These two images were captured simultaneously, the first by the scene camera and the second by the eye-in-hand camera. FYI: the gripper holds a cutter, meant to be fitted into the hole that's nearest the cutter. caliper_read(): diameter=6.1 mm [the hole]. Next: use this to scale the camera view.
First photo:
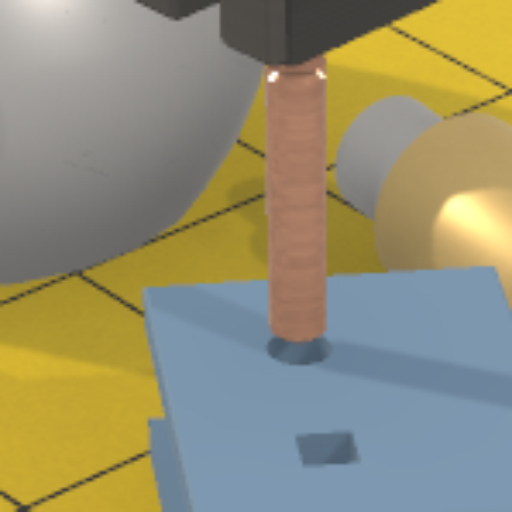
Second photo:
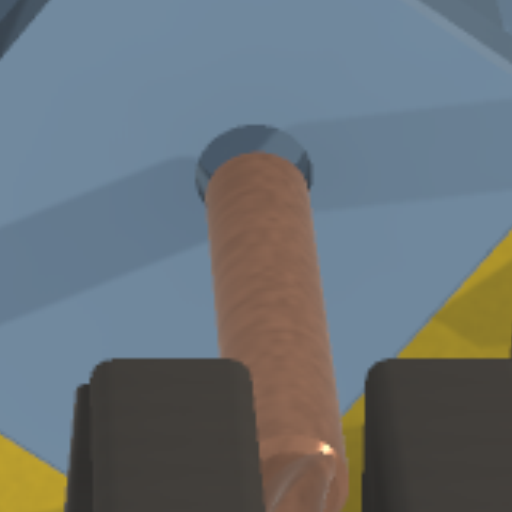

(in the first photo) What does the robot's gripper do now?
It's lined up and straight, so slide it straight in.
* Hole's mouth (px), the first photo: (299, 348)
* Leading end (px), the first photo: (298, 330)
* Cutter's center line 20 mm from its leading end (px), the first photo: (296, 128)
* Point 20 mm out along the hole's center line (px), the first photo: (297, 147)
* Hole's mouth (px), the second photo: (253, 176)
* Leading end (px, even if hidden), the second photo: (256, 192)
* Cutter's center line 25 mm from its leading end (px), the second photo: (289, 481)
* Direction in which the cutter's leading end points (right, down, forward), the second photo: [0.01, -0.34, 0.94]
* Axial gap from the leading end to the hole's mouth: 2 mm
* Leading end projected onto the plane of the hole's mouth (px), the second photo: (254, 173)
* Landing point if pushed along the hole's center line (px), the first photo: (298, 348)

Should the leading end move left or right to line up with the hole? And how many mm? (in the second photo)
0 mm
